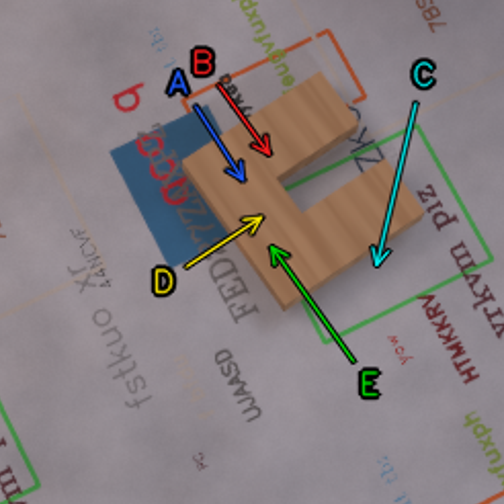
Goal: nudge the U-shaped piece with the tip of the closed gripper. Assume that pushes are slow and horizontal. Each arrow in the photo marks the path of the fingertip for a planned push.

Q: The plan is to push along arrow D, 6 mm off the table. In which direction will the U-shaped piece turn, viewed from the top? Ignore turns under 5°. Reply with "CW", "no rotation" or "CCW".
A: no rotation
